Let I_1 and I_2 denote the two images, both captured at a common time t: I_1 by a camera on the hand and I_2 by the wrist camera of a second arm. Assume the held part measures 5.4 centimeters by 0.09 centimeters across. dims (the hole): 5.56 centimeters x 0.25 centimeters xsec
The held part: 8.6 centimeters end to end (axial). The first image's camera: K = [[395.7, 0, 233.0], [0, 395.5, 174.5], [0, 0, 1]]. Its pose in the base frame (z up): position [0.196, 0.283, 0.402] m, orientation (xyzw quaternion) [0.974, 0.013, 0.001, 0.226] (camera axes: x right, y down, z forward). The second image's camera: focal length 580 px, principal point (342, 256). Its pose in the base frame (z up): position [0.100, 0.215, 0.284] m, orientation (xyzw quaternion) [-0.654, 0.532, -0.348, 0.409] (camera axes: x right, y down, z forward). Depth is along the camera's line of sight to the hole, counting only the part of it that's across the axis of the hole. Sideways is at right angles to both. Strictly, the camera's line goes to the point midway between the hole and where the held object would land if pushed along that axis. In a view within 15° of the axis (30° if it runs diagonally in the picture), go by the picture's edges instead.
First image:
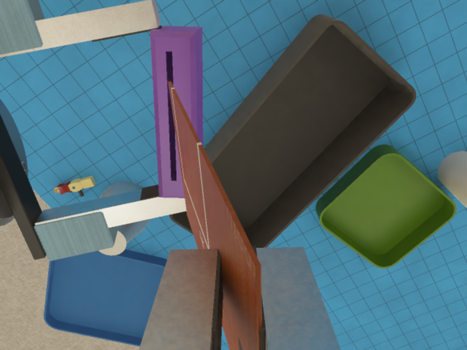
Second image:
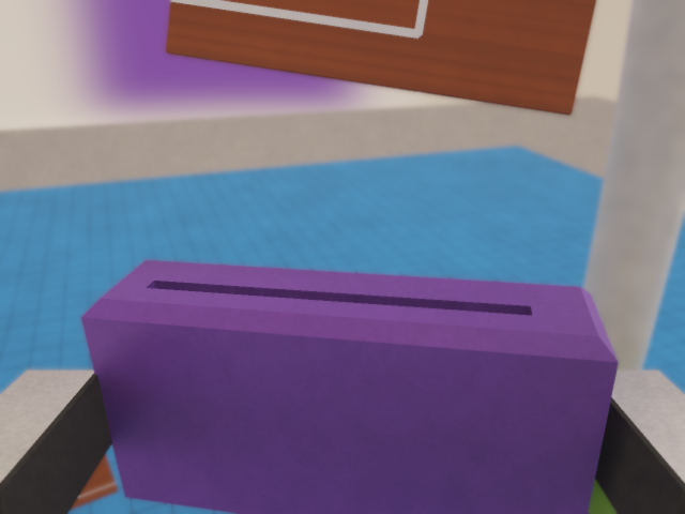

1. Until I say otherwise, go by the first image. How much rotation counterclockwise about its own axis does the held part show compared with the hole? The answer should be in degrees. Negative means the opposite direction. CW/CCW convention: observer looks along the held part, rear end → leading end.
+6
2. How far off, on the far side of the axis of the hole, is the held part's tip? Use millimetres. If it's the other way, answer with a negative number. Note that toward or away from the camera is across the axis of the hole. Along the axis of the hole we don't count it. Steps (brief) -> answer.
The first image: leading end at (179, 154), hole at (171, 120)
The second image: leading end at (364, 84), hole at (329, 296)
Let g be the gap along the axis, d the offset away from the first image's camera, and s the offset to the right in the first image
s ≈ 8.0 mm
In the first image it looks 9.3 mm out along the axis: 0.31 g + 0.95 d - 0.07 s = 9.3
In the second image it looks 27.7 mm out along the axis: 0.88 g - 0.29 d + 0.38 s = 27.7
Solving: g = 28.4 mm, d = 1.1 mm
Final answer: +1.1
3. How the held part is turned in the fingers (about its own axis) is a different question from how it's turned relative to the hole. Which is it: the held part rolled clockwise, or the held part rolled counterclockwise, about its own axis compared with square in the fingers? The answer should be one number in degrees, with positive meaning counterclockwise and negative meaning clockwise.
+2
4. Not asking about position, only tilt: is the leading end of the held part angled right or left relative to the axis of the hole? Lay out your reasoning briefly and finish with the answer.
Leading end at (179, 154)
50 mm back along its center line: (213, 245)
If it were straight, that would be at (153, 226)
The difference has a component of 62.8 px right
At about 4.01 px/mm, that's 62.8 / 4.01 = 15.7 mm
Its rear end leans asin(15.7 / 50) = 18° that way, so its leading end points left
Final answer: Left
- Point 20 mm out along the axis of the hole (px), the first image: (163, 135)
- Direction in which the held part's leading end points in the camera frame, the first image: [-0.28, -0.50, 0.82]
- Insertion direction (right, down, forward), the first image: [0.00, -0.40, 0.92]
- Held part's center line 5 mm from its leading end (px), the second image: (371, 44)
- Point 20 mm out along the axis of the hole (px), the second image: (323, 159)
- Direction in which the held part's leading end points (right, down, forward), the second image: [-0.16, 0.97, 0.16]
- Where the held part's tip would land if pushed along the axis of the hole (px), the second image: (366, 277)
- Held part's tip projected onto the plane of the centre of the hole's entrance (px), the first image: (188, 130)
